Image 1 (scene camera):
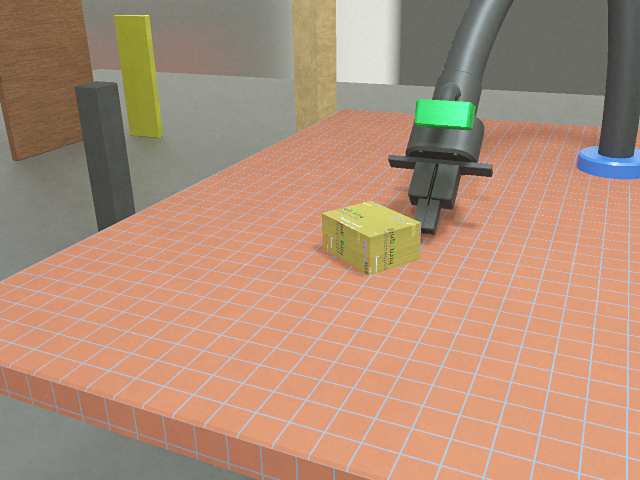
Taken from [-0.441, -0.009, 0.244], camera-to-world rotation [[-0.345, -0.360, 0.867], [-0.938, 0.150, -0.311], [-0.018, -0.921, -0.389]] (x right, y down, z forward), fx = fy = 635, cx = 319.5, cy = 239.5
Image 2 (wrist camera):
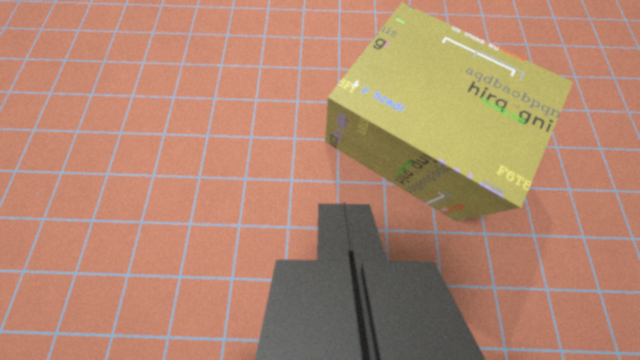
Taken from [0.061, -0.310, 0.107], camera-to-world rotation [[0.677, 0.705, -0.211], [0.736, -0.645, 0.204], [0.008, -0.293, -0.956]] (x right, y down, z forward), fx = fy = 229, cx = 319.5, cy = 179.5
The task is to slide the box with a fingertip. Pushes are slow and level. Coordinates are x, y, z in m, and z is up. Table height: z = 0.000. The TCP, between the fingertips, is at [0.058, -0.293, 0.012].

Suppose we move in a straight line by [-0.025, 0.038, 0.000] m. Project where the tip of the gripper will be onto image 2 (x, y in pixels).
[363, 120]

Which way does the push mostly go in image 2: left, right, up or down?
up

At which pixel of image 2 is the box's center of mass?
[429, 116]

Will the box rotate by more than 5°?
Yes.
